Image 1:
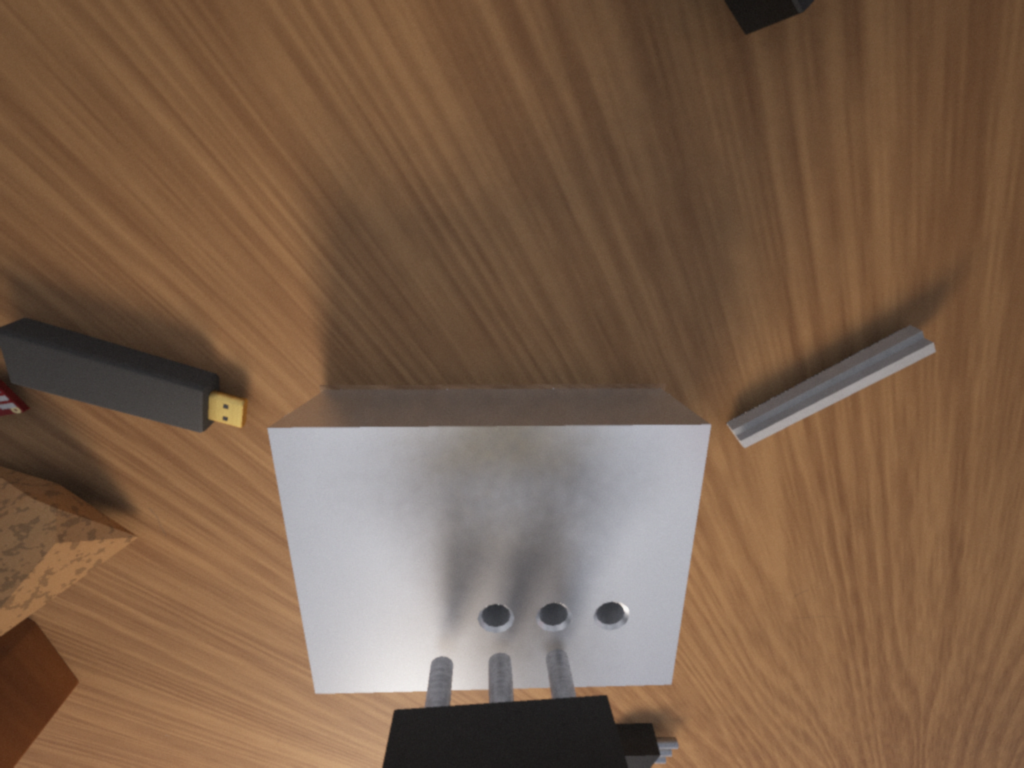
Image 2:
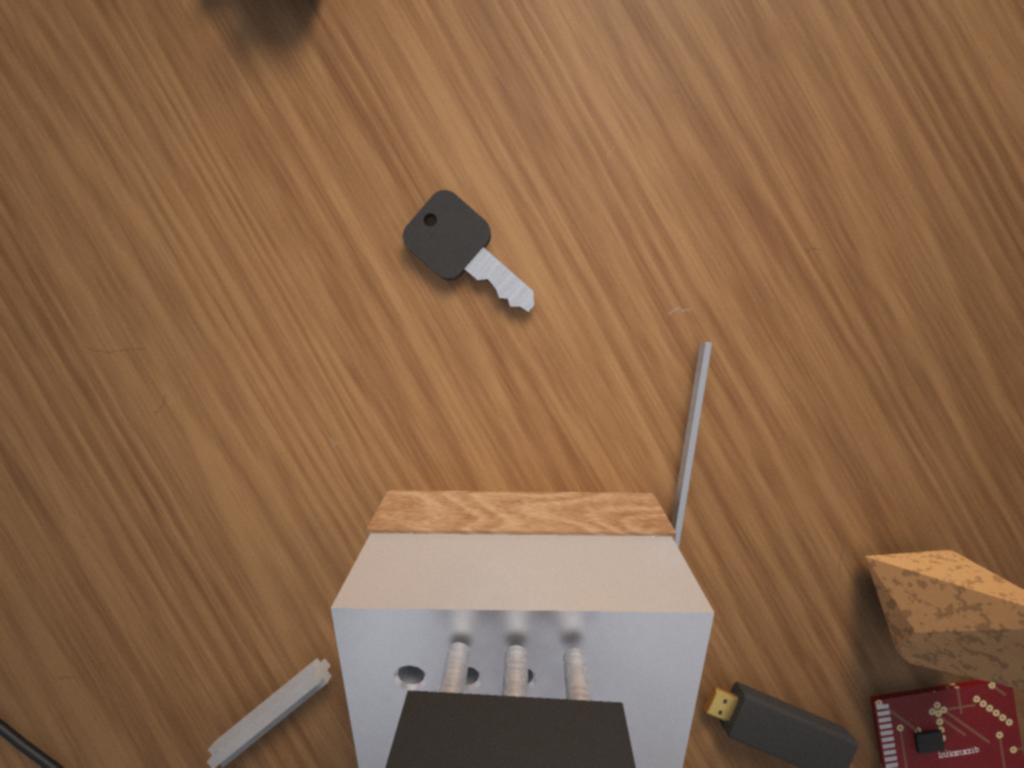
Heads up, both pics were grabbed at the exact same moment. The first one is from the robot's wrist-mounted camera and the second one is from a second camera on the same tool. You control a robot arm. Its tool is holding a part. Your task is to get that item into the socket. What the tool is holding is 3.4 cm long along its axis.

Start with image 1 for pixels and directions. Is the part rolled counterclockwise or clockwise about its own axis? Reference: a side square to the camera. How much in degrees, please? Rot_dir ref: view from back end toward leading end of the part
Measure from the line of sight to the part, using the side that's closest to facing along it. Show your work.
Across its leading end, its midline runs from (431, 665) to (566, 657)
Square to the camera, that would run from (431, 666) to (566, 655)
So it's rolled about 1° clockwise
Answer: clockwise, 1°
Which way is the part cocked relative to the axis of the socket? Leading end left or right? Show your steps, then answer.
Leading end at (499, 661)
10 mm back along its center line: (501, 713)
If it were straight, that would be at (499, 713)
The difference has a component of 2.2 px right
At about 5.42 px/mm, that's 2.2 / 5.42 = 0.4 mm
Its back end leans asin(0.4 / 10) = 2° that way, so its leading end points left
Answer: left
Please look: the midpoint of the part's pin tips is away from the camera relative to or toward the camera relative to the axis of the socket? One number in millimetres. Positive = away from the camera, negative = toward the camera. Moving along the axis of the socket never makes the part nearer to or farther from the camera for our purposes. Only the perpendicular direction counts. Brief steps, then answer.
Image 1: leading end at (499, 661), socket at (553, 617)
Image 2: leading end at (516, 653), socket at (464, 678)
Let g be the gap along the axis, d the offset away from image 1's camera, and s the offset to the right in image 1
s ≈ -11.9 mm
In image 1 it looks 6.4 mm out along the axis: 0.73 g + 0.68 d + 0.06 s = 6.4
In image 2 it looks -4.9 mm out along the axis: 0.82 g - 0.57 d + 0.11 s = -4.9
Solving: g = 1.7 mm, d = 8.7 mm
Answer: +8.7
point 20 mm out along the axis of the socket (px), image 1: (570, 724)
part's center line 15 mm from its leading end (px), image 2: (512, 737)
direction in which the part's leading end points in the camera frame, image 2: [0.05, -0.30, 0.95]
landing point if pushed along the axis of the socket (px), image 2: (516, 646)
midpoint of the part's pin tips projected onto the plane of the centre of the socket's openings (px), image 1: (499, 654)
